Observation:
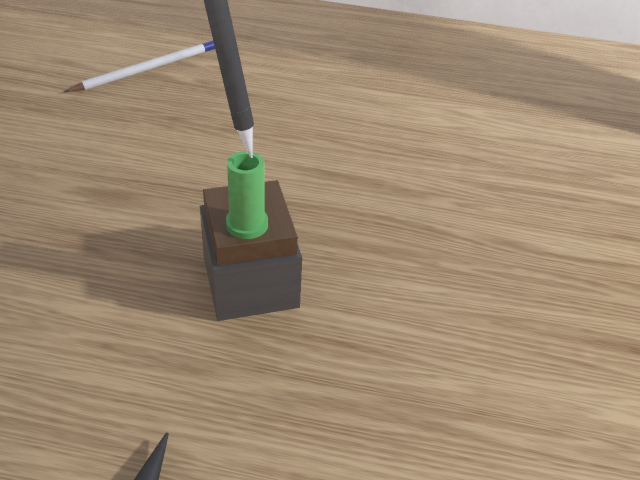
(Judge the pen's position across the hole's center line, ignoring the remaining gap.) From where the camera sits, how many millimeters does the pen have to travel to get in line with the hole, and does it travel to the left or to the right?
3 mm, to the left
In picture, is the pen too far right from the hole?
Yes
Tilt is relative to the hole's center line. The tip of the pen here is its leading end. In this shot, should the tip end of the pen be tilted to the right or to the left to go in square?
It should be tilted to the left.
